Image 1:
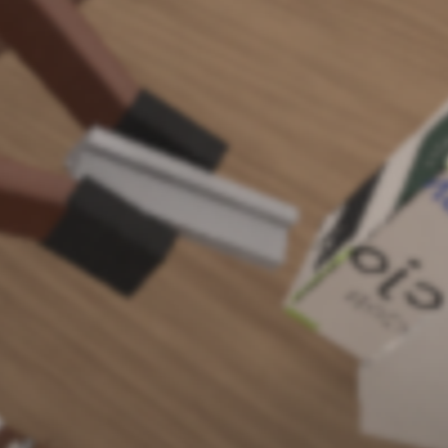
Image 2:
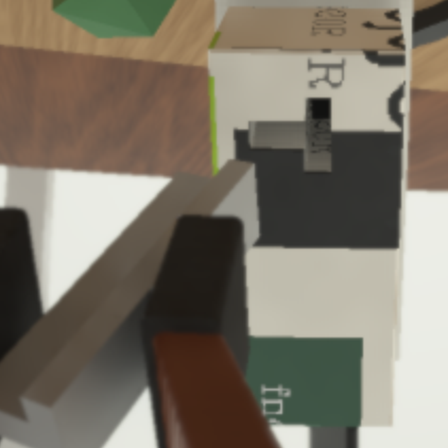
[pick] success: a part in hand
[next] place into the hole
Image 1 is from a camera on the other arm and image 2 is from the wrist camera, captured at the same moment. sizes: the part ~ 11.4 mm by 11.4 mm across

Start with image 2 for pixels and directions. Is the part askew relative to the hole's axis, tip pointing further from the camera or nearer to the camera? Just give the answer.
Nearer
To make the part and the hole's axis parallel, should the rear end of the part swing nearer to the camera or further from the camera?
Nearer
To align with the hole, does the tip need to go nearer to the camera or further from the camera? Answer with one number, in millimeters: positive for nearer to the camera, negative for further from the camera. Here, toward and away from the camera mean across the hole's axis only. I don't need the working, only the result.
5.9
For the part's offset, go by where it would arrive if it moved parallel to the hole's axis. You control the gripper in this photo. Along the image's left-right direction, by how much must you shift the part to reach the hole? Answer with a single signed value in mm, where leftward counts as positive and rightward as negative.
-7.8 mm
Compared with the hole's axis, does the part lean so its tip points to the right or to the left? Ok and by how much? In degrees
Right, 17°
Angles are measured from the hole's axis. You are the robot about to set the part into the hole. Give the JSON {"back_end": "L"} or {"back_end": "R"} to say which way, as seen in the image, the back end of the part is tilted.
{"back_end": "L"}
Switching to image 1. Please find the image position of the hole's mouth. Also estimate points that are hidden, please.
(326, 246)
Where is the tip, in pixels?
(280, 243)
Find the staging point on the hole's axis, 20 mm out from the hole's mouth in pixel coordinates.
(249, 196)
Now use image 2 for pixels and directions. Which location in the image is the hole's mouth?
(290, 136)
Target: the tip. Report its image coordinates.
(218, 192)
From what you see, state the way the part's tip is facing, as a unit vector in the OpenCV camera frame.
[0.31, -0.41, 0.86]
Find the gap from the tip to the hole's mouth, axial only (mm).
10.3 mm
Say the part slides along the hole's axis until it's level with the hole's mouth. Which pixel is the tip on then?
(227, 160)
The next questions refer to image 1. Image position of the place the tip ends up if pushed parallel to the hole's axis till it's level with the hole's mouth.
(321, 269)
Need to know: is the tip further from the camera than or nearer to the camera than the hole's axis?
Nearer
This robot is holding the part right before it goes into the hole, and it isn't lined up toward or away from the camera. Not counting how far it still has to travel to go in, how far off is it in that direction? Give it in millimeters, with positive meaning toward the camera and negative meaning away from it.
+8.6 mm
